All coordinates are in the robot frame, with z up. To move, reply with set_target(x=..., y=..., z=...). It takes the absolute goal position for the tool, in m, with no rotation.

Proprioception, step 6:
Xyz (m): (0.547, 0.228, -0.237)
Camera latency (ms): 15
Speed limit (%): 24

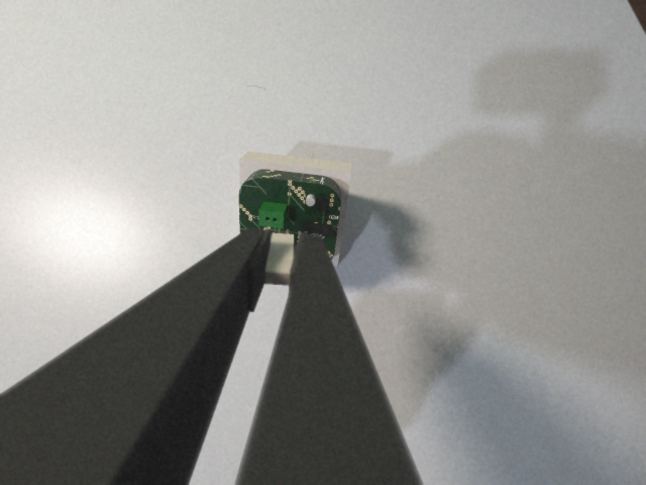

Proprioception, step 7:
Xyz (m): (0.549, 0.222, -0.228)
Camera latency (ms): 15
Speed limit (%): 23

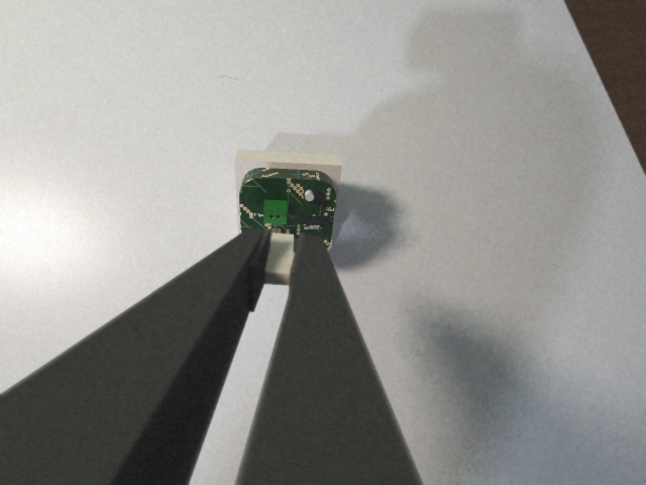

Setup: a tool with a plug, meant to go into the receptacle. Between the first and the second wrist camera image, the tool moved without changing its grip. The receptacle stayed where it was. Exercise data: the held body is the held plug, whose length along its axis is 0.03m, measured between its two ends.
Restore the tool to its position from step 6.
set_target(x=0.547, y=0.228, z=-0.237)
